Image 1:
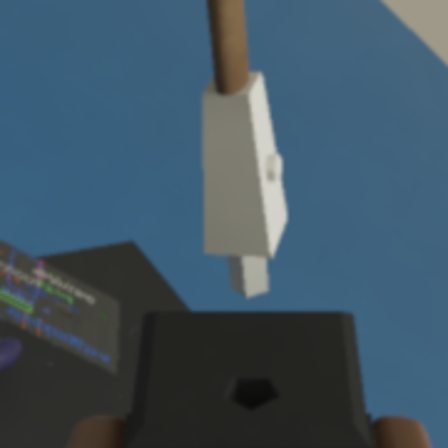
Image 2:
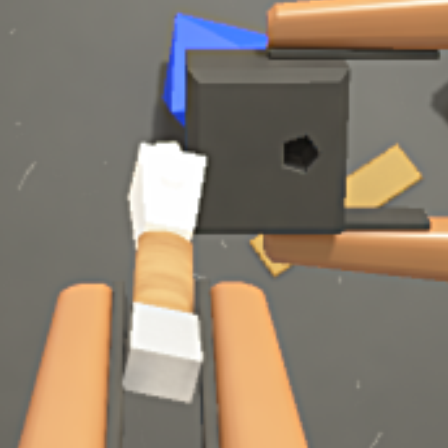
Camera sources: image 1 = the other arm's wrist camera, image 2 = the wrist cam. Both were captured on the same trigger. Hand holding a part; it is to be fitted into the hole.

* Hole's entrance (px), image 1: [251, 390]
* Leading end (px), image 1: [250, 286]
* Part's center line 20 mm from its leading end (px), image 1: [239, 159]
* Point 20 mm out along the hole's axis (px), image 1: [251, 256]
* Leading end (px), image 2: [167, 156]
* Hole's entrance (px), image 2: [299, 154]
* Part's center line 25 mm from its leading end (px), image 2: [165, 224]
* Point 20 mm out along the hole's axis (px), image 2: [315, 197]
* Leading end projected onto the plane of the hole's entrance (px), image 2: [167, 155]
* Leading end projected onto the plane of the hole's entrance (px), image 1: [250, 288]

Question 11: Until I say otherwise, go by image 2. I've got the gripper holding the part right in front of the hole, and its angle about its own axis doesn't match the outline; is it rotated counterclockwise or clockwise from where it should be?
It's rotated 13° clockwise from where it should be.

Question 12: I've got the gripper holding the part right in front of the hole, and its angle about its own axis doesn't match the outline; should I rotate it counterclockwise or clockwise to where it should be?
Rotate it 13° counterclockwise.

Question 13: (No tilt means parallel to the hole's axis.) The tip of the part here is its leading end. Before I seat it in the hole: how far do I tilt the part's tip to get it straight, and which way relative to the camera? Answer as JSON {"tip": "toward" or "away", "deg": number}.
{"tip": "away", "deg": 4}

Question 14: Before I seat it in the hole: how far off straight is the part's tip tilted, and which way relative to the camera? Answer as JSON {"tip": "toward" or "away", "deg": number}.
{"tip": "toward", "deg": 4}

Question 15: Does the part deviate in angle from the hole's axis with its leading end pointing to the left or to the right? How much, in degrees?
2° right

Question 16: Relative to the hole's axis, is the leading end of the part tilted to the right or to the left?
Right

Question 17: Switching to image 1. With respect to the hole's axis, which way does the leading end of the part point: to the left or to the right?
Right

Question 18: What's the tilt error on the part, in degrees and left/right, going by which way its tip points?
4° right
